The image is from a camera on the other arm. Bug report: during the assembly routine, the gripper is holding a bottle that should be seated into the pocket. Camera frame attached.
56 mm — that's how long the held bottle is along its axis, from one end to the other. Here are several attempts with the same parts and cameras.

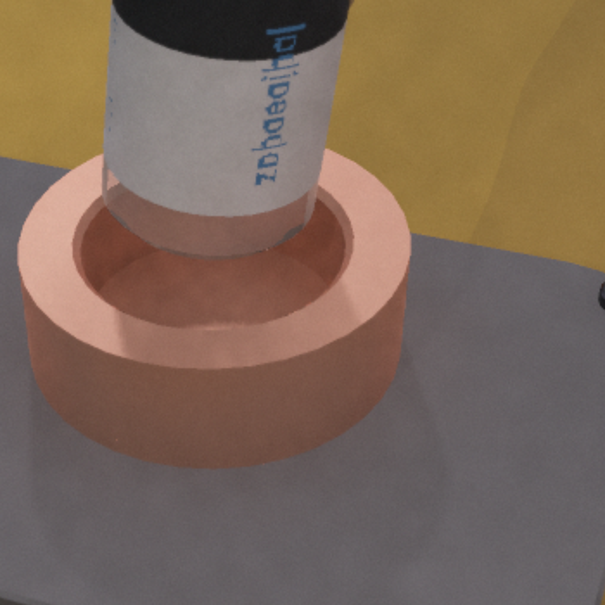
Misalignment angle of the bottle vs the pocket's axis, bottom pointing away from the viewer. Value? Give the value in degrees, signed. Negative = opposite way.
-2

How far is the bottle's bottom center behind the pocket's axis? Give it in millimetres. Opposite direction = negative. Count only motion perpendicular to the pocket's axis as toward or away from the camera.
3.3

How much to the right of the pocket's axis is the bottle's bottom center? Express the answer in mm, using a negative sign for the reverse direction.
-0.5

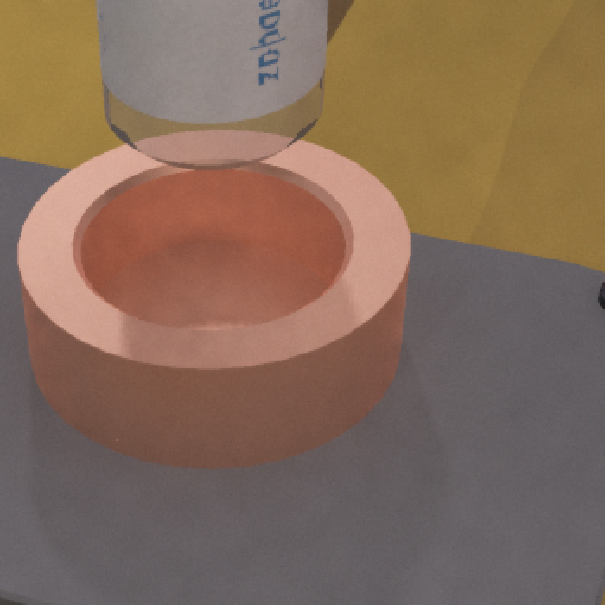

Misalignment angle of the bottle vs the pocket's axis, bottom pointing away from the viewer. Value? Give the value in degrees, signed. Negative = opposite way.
0

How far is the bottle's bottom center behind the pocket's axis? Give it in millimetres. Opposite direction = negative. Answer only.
6.9

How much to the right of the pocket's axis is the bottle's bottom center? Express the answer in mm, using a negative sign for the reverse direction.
0.3

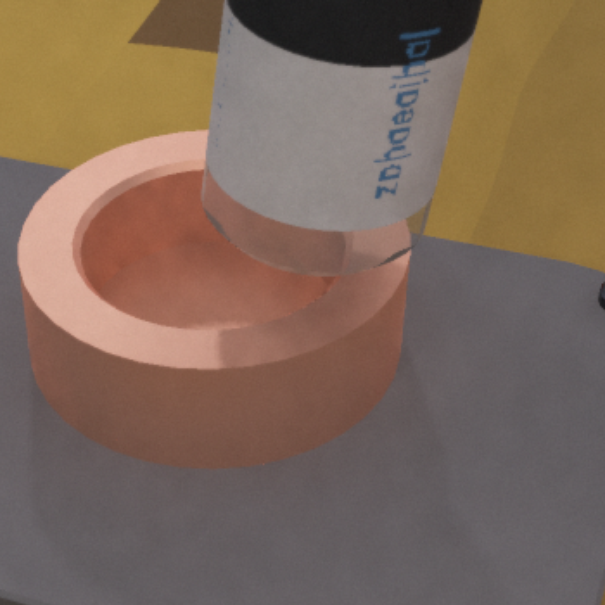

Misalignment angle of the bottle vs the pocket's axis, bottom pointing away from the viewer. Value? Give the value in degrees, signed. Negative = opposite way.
-1

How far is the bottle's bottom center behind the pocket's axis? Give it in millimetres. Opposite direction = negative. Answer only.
-3.7

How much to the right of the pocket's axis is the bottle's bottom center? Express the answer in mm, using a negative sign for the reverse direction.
9.7

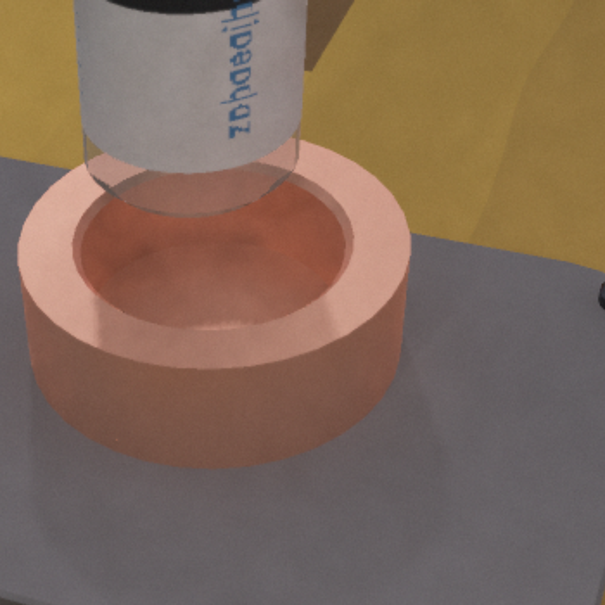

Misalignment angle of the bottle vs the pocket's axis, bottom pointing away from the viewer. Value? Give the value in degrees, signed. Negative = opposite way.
0

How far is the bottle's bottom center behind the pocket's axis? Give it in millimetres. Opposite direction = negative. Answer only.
5.2

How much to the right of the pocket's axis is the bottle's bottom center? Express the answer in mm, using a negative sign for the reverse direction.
-1.9

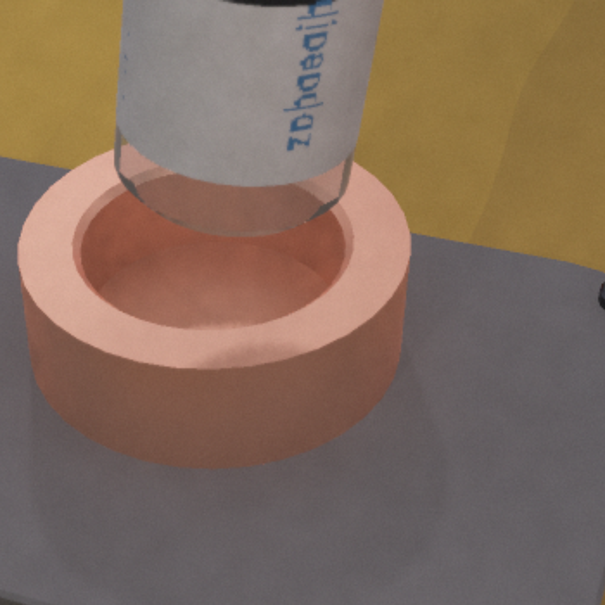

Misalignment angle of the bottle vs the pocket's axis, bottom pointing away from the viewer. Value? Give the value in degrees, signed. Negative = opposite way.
-2

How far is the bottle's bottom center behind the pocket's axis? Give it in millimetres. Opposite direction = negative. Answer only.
-7.5

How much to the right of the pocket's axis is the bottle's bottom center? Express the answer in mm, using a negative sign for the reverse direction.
1.7

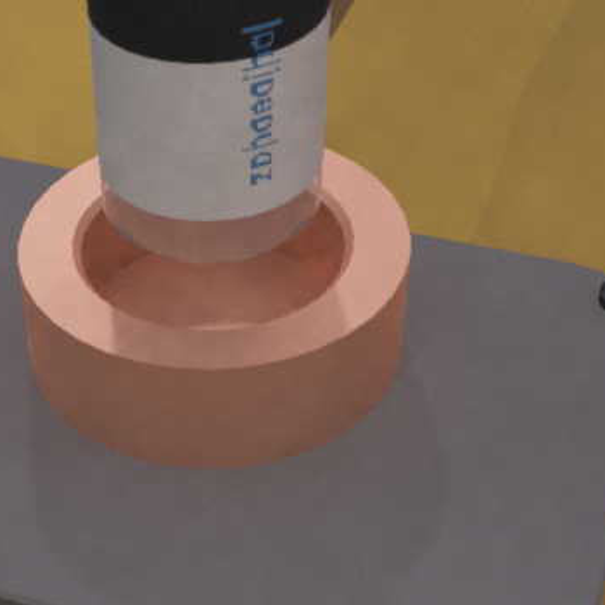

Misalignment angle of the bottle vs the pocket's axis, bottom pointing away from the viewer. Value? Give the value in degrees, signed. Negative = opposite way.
0

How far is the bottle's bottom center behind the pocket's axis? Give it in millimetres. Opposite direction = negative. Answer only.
0.0

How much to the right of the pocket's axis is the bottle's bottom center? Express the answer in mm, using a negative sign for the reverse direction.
0.0

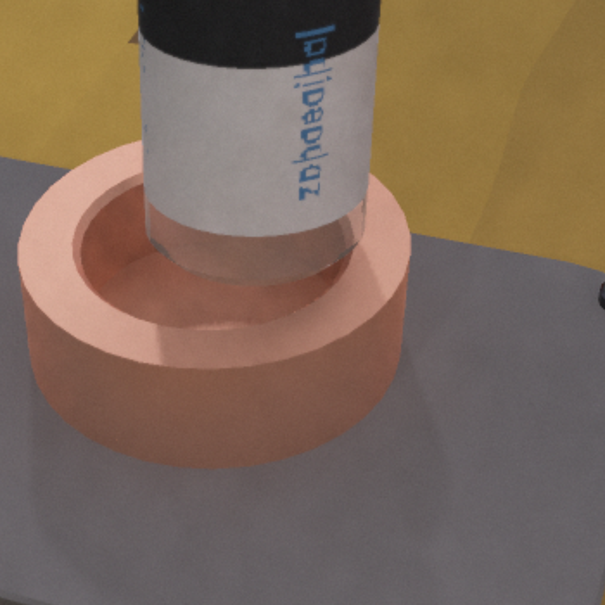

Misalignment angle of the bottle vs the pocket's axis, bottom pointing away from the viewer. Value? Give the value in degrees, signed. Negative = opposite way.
-7

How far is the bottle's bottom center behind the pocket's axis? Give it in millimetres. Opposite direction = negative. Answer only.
-1.9

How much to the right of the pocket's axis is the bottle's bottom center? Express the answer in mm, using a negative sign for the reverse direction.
4.3
